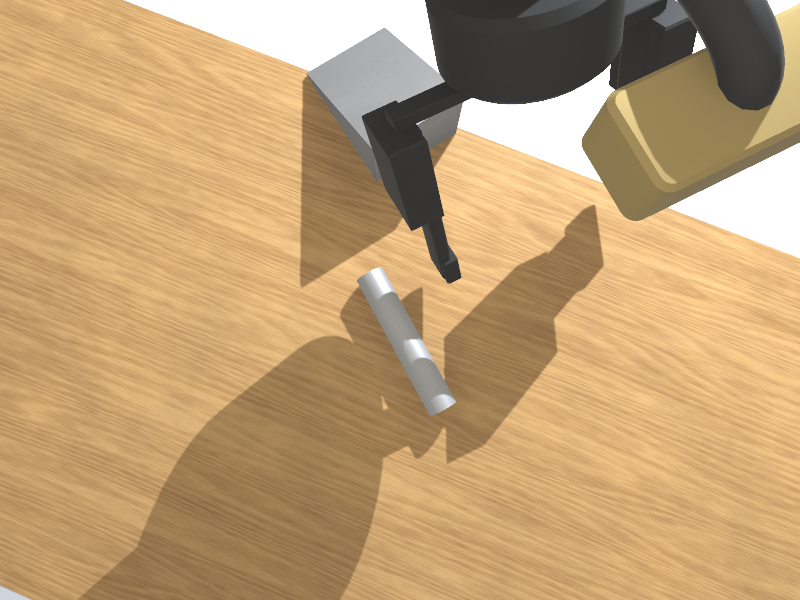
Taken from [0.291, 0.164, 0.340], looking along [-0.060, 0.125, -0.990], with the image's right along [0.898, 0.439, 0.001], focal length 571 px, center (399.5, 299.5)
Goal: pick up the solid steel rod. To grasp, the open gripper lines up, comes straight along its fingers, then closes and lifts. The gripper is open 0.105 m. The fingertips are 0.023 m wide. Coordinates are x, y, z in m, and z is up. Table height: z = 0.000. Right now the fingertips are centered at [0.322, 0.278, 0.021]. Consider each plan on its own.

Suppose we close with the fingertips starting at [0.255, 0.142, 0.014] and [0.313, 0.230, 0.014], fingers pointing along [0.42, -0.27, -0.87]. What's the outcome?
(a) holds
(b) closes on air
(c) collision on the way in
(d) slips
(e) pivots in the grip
a

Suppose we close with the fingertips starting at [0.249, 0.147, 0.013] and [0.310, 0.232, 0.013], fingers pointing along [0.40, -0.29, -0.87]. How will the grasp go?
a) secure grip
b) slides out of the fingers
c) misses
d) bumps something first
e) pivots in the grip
a

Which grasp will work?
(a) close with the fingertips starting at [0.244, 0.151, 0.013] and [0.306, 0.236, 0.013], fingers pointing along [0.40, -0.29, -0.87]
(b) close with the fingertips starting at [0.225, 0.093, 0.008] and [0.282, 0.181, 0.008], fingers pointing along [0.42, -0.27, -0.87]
(a)

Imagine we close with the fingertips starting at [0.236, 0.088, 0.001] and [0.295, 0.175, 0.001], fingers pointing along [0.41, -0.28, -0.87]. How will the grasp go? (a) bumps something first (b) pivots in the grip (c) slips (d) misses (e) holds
a

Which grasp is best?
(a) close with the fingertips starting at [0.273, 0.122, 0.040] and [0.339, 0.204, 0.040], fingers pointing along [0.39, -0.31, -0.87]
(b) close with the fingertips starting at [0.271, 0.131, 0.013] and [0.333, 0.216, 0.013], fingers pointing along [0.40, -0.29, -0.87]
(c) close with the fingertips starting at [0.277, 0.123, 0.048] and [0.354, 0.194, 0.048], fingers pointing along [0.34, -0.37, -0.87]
(b)
